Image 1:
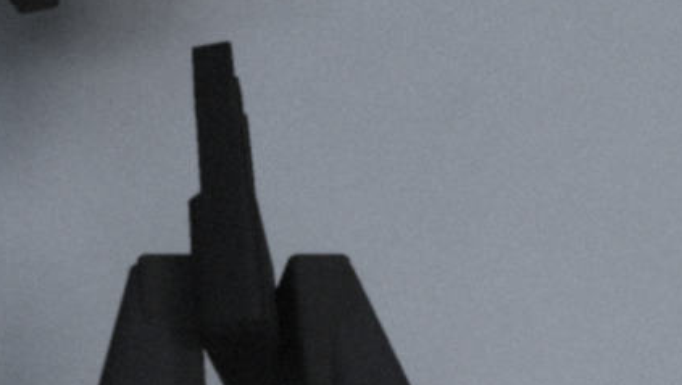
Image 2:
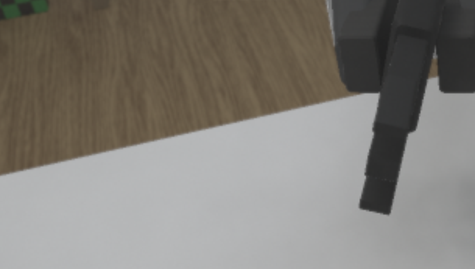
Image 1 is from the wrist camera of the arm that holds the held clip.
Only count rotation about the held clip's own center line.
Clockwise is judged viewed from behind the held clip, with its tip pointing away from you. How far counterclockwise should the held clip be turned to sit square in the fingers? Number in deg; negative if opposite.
-15

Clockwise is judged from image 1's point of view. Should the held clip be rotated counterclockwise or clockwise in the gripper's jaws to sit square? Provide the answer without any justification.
clockwise

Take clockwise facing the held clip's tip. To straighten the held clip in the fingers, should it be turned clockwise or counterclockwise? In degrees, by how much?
counterclockwise, 15°

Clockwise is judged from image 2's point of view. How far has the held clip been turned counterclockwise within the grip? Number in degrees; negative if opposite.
-15

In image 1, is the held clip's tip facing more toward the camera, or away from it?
away
